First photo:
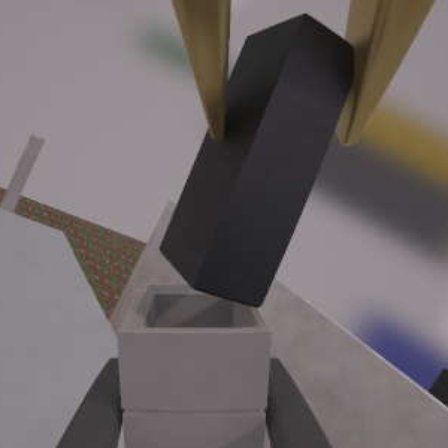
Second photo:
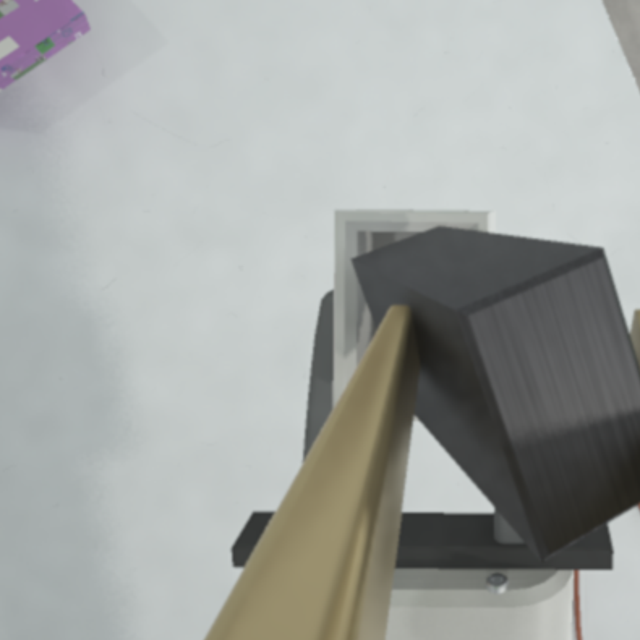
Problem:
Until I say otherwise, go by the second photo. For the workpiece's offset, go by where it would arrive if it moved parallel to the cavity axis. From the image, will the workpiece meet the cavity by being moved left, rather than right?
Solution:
Yes
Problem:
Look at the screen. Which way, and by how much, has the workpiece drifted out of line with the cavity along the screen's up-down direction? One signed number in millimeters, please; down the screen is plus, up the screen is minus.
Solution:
-2 mm
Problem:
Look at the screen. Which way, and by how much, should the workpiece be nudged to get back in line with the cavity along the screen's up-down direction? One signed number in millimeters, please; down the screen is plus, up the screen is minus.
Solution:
+2 mm
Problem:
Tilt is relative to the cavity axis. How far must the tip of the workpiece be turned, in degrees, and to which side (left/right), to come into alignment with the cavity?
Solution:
22 degrees, right
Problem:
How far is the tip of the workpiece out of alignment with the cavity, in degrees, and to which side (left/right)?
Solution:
22 degrees, left
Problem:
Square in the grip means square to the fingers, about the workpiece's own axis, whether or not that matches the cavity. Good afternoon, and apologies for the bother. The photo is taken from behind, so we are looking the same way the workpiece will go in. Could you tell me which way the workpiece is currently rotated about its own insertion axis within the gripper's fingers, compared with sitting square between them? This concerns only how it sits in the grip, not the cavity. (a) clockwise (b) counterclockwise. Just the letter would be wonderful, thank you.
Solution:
b
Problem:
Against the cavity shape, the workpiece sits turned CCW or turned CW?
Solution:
CCW
